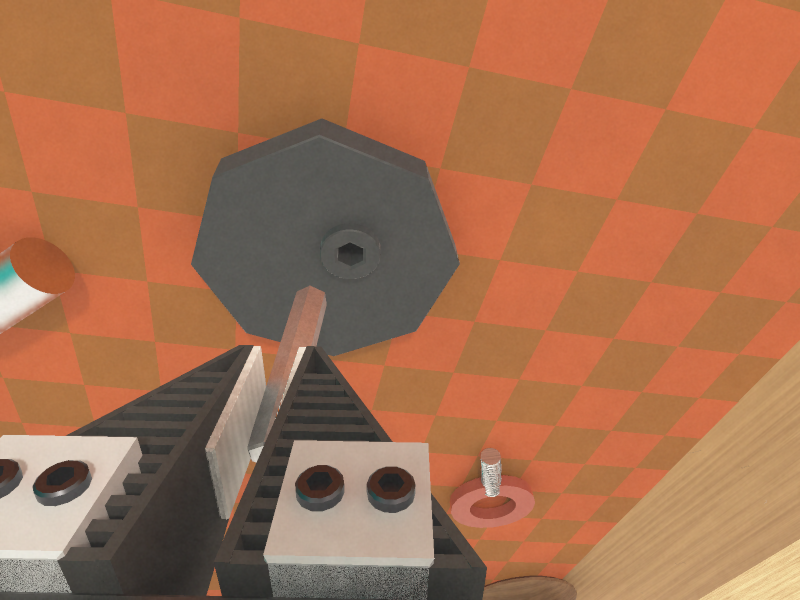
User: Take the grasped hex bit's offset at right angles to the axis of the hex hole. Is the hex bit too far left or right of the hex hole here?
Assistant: left
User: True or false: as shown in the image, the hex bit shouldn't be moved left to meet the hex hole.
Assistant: True
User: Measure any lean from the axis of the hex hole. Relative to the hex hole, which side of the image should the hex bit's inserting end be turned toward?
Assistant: Left
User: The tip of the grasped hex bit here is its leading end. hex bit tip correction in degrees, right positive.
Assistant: -6
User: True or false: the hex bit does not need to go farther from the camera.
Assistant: False
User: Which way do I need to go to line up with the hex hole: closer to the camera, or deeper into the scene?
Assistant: Deeper into the scene.
